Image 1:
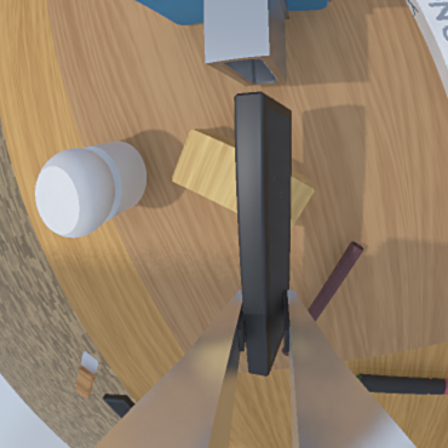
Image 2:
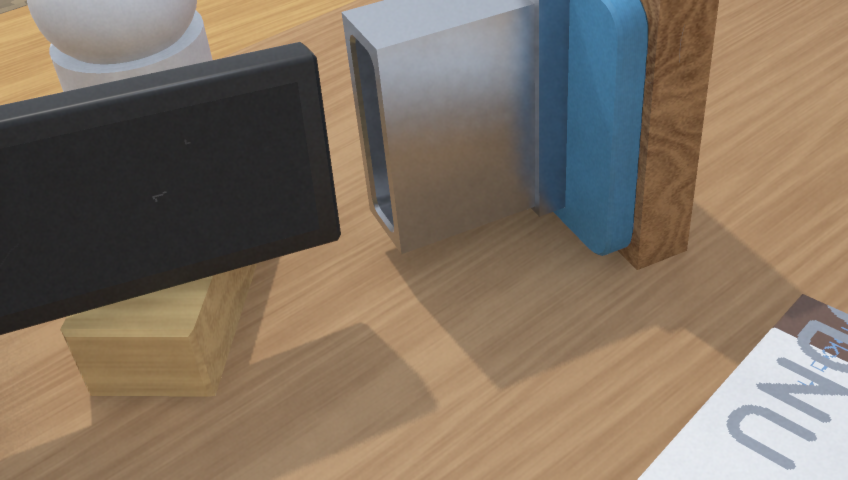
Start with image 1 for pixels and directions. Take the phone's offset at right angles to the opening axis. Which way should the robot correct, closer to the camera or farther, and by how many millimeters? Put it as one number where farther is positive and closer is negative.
+7.5 mm
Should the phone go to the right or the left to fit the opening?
It should go to the left.
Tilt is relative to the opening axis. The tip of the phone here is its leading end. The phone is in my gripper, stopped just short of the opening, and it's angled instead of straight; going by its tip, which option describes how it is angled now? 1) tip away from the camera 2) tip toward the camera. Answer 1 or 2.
1
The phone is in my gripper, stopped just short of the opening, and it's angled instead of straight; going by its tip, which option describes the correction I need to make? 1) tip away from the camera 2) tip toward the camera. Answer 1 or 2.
2
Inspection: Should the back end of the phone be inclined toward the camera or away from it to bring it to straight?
The back end should be inclined 3° away from the camera.
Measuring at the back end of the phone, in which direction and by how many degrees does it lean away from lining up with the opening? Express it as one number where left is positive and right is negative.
+2°
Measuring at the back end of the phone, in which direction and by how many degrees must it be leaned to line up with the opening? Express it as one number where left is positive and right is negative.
-2°
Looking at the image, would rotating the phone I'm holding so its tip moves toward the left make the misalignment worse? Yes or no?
No
